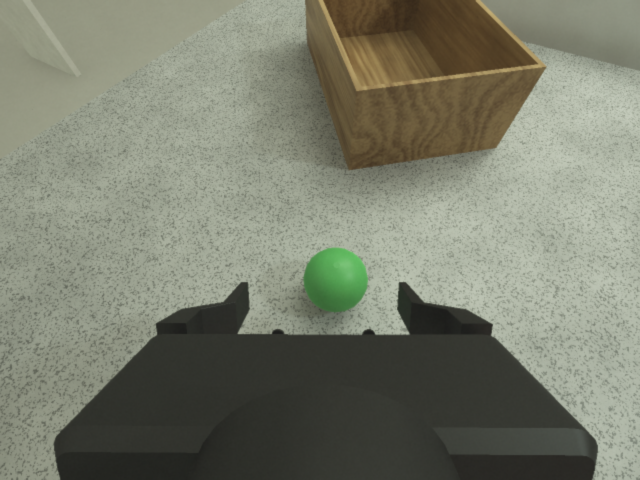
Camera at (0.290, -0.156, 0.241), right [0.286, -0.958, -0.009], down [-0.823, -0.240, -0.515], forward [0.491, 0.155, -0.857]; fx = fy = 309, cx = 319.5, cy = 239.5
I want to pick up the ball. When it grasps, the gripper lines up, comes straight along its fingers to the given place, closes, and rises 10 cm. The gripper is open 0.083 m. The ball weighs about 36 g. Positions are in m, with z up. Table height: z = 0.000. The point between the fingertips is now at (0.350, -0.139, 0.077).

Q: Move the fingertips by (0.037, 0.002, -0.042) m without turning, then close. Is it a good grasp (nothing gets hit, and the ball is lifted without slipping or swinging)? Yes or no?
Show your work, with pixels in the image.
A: Open fingertips: (278, 270) and (391, 270)
Their height above the table: 0.035 m
Way in: clear.
The fingers overlap it by 0.018 m from their tips.
Width at the pads: 0.045 m
Once gripped, the pads press on it about 15° from head-on.
Weight: about 36 g
Center of mass: (335, 279)
The pads can hold that.
Answer: Yes
